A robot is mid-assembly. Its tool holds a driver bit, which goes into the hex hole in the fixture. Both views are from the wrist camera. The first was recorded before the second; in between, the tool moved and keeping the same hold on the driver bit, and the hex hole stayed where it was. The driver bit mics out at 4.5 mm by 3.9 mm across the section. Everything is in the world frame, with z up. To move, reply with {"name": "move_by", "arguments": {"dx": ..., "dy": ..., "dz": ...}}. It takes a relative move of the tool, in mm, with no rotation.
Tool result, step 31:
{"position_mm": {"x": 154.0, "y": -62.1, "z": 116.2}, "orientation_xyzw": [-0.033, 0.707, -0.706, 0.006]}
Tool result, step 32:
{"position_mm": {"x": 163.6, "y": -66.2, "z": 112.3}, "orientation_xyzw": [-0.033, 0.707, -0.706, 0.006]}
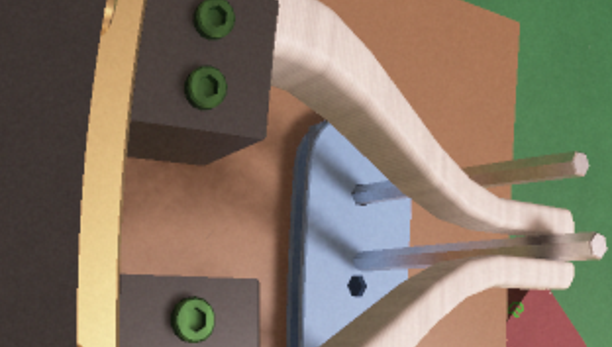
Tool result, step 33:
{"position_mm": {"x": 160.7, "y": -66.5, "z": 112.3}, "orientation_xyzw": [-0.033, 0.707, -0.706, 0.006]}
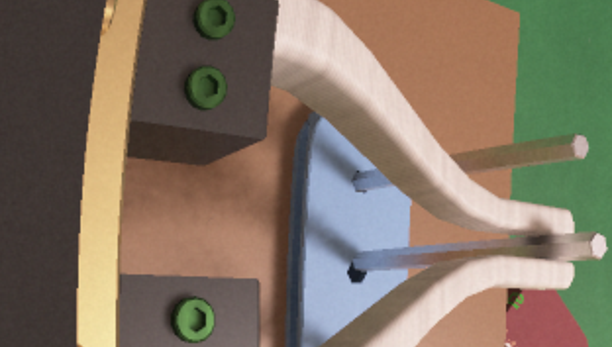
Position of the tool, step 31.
{"x": 154.0, "y": -62.1, "z": 116.2}
